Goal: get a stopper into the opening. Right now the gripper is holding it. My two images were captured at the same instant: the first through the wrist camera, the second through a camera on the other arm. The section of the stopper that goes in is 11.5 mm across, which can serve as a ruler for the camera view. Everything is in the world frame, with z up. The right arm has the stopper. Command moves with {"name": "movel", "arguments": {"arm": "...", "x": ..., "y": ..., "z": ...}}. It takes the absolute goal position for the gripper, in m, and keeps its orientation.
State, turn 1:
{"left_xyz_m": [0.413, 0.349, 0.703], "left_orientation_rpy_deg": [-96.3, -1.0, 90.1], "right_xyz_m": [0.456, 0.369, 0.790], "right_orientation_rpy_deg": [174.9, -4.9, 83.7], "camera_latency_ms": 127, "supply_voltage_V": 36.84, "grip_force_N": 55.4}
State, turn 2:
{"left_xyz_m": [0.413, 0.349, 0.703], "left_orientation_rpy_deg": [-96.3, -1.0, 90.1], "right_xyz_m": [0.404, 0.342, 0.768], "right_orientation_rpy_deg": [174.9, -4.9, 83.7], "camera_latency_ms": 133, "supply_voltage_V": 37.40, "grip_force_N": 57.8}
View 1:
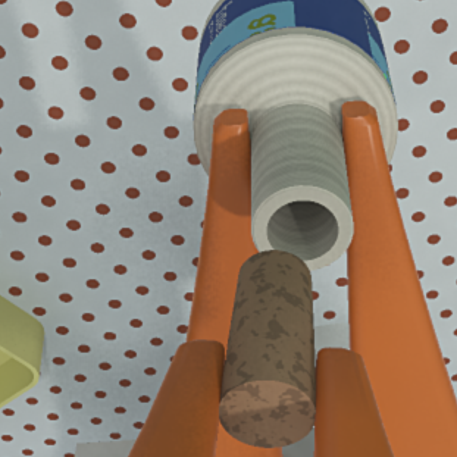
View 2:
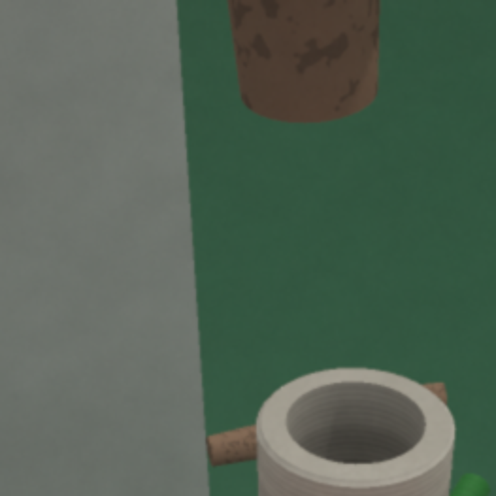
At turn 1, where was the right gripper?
[0.456, 0.369, 0.790]

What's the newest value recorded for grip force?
57.8 N

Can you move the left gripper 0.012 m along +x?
{"name": "movel", "arguments": {"arm": "left", "x": 0.425, "y": 0.349, "z": 0.703}}
